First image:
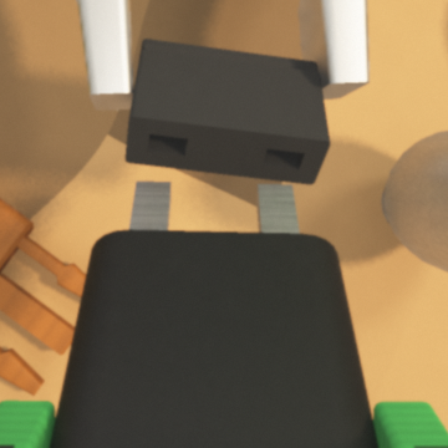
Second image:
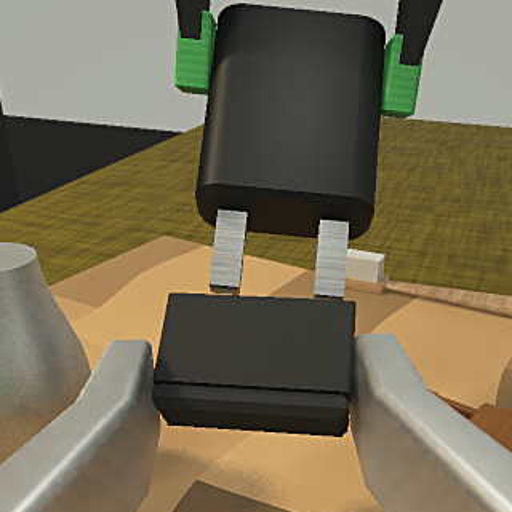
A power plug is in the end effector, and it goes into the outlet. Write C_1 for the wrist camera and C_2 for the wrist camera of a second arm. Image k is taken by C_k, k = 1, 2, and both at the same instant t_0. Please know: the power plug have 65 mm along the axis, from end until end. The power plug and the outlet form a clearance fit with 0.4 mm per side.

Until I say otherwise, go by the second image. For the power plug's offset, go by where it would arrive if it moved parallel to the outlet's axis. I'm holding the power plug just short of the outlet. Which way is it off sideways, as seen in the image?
Right.
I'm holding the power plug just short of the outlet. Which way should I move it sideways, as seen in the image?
Left.
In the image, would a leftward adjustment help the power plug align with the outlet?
Yes
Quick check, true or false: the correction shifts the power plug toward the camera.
True
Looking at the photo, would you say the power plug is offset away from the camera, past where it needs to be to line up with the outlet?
Yes
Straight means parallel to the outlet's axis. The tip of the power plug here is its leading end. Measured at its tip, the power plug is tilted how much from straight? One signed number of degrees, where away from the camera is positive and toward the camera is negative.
+9°
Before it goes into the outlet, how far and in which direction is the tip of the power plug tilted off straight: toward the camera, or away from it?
9° away from the camera
